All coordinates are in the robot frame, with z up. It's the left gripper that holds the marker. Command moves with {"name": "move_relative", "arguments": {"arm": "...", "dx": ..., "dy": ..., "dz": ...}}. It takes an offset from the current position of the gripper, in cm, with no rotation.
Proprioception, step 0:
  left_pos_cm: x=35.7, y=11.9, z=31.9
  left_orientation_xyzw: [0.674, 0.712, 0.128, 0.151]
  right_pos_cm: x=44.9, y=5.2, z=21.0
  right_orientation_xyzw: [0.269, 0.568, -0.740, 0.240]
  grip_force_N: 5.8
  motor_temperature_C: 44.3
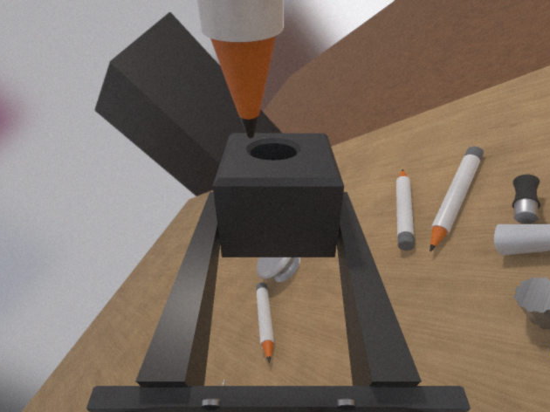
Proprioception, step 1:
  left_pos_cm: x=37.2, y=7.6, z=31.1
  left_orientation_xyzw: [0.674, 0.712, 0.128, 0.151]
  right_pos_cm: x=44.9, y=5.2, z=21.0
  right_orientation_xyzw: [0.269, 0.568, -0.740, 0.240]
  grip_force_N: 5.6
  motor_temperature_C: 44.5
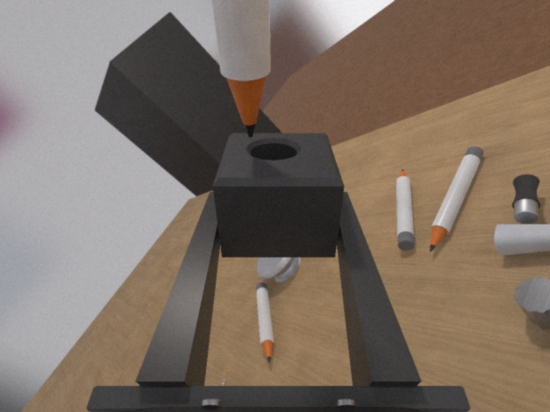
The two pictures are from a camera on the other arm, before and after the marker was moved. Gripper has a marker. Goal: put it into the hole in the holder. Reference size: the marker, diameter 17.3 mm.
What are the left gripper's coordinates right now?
x=37.2, y=7.6, z=31.1
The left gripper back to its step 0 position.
{"name": "move_relative", "arguments": {"arm": "left", "dx": -1.5, "dy": 4.3, "dz": 0.8}}
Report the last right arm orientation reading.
[0.269, 0.568, -0.740, 0.240]
